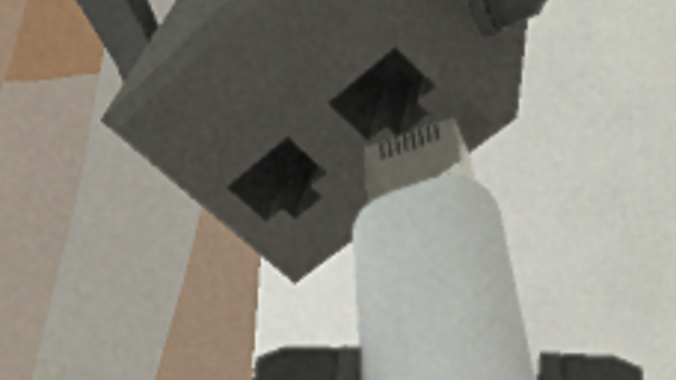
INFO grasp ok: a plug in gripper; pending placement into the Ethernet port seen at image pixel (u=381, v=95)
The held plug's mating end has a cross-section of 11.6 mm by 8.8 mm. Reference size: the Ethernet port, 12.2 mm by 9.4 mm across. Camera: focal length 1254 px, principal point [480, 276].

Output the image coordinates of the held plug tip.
[417, 152]

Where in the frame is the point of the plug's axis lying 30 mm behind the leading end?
[439, 313]

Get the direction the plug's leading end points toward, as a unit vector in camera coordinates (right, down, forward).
[-0.11, -0.63, 0.76]

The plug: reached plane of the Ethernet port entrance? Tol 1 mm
no

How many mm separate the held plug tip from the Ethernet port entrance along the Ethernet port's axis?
5.0 mm

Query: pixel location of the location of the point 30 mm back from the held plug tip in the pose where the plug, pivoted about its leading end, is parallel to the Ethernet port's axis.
[383, 304]

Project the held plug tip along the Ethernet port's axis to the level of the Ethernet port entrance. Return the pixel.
[422, 131]

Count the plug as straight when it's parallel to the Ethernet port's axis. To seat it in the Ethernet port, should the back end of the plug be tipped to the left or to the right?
left

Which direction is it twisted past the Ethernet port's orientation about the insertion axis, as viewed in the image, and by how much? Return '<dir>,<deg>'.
clockwise,24

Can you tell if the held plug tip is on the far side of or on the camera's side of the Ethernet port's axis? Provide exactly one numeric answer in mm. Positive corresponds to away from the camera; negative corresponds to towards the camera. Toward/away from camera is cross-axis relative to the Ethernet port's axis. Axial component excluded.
+3.6

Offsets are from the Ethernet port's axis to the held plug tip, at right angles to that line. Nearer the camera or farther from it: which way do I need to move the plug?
Nearer the camera.
